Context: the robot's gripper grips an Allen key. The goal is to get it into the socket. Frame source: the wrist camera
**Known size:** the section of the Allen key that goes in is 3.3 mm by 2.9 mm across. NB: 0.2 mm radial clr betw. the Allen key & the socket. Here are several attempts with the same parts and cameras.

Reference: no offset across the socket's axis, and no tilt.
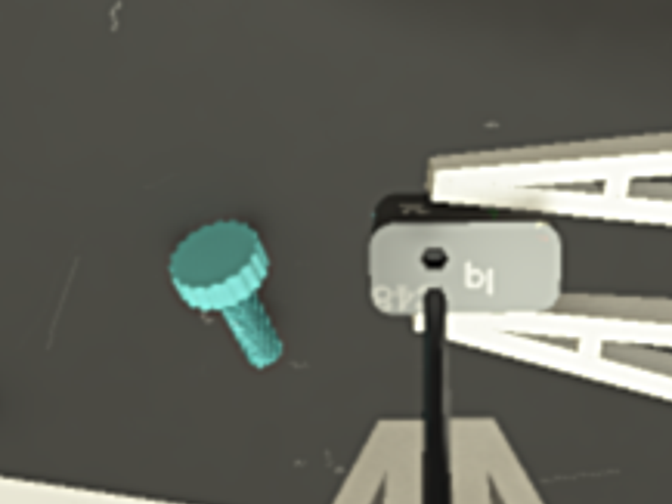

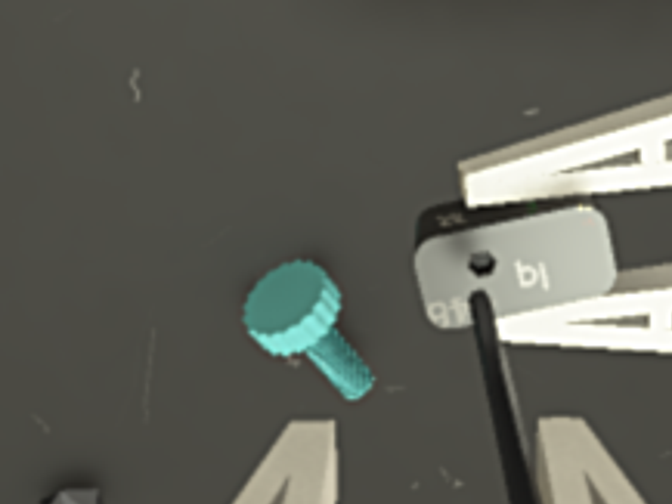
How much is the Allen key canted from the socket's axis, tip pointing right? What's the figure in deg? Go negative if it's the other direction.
-2.7
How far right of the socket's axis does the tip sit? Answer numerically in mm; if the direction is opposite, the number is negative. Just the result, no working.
-1.0
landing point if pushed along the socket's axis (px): x=476, y=274
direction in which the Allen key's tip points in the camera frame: [-0.06, -0.26, 0.96]

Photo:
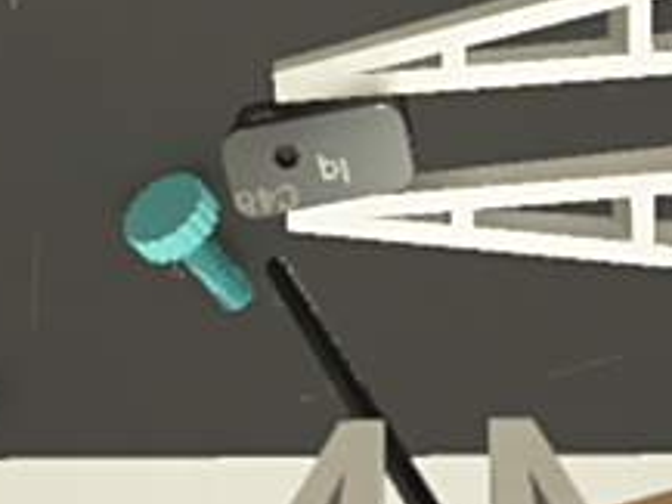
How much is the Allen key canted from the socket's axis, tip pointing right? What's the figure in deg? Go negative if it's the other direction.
-21.7
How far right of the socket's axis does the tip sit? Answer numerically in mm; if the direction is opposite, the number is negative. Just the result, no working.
2.8
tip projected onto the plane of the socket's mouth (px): x=293, y=195
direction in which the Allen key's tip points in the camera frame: [-0.38, -0.38, 0.85]

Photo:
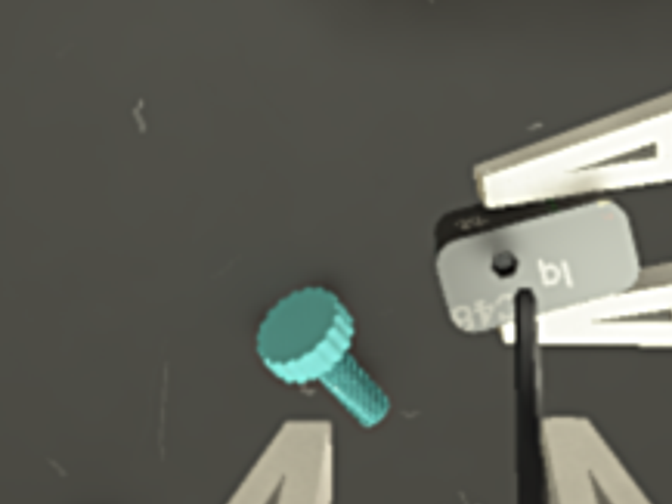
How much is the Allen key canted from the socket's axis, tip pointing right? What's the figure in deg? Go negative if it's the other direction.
4.4
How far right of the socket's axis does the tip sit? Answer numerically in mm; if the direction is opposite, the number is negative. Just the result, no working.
1.7
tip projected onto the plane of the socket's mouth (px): x=519, y=276
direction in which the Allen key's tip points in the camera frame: [0.04, -0.27, 0.96]

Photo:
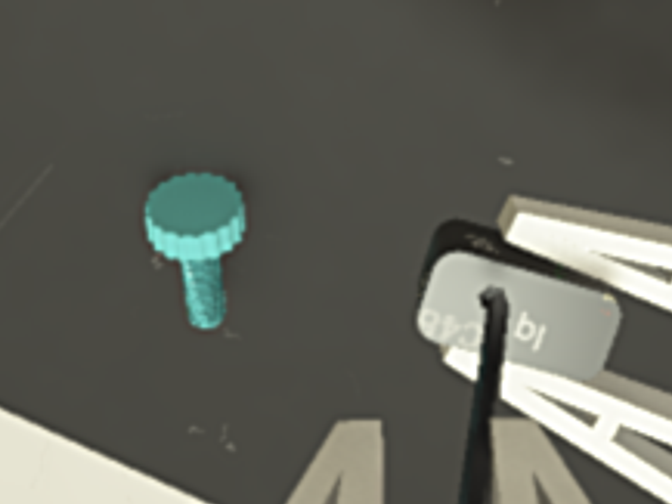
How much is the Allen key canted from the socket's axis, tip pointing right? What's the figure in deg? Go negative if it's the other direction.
5.0
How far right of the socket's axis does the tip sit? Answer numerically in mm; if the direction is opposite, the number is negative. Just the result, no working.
0.7
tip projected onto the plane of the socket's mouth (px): x=495, y=283
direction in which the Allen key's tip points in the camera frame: [0.08, -0.25, 0.97]

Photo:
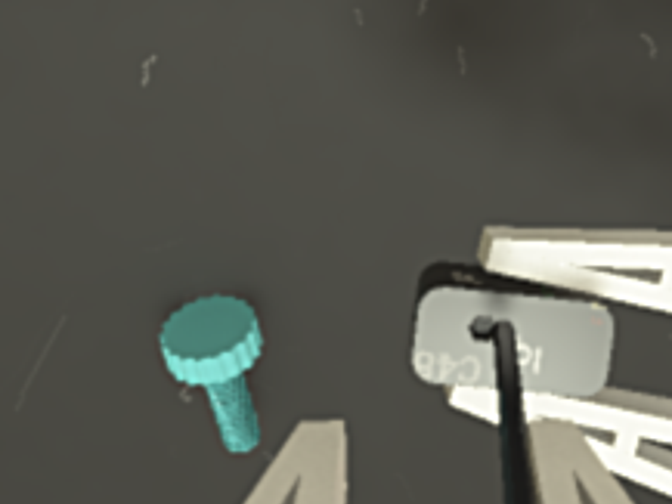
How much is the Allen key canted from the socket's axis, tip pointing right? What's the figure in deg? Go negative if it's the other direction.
2.1
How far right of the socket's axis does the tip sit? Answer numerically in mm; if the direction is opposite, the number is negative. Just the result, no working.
2.9
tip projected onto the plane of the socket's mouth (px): x=500, y=316
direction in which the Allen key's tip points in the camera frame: [0.01, -0.17, 0.99]
